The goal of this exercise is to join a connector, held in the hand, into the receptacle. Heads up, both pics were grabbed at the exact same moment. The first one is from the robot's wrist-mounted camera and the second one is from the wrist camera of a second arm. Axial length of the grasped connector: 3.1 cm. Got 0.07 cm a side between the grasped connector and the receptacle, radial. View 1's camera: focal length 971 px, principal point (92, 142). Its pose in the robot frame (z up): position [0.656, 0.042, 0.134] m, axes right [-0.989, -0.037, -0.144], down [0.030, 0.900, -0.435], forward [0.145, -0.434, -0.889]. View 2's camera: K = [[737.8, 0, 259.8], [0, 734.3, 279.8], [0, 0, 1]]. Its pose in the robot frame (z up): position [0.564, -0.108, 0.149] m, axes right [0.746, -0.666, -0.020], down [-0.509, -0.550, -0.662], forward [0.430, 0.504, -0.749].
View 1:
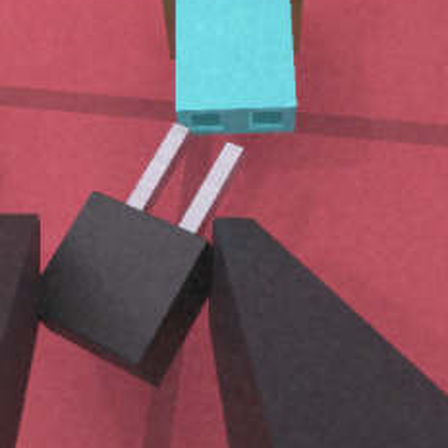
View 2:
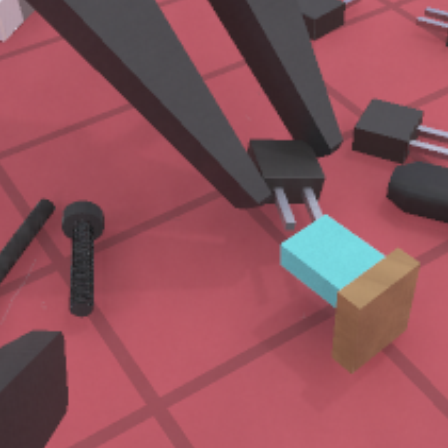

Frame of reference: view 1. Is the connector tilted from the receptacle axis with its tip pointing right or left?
Right

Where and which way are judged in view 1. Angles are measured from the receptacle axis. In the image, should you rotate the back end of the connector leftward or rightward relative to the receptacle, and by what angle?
Rightward, 29°

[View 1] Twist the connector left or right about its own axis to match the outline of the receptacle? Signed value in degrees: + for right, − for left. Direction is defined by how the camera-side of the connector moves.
+12

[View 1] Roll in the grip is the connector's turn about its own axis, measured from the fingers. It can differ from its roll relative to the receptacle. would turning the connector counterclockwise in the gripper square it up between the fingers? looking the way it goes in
no

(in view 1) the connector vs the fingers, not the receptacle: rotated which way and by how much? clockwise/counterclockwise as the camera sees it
counterclockwise, 20°

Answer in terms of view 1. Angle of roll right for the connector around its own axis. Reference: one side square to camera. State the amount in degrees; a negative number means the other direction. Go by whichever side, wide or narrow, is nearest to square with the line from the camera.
-26

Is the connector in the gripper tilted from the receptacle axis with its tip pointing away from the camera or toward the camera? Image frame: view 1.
Toward

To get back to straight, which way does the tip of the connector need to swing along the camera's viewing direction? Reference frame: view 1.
Away from the camera
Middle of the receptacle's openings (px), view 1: (236, 121)
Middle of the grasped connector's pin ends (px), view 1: (210, 139)
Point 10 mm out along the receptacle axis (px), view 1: (238, 191)
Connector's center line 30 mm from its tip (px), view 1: (93, 339)
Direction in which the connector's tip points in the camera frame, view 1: [0.51, -0.81, 0.29]
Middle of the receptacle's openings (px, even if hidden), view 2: (303, 239)
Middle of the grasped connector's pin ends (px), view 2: (305, 226)
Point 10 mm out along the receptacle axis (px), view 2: (275, 218)
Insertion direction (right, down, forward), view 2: [0.67, 0.55, -0.50]
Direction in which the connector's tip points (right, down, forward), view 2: [0.22, 0.71, -0.67]
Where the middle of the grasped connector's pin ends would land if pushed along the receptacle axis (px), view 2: (313, 231)
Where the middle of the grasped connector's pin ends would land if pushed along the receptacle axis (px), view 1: (210, 121)
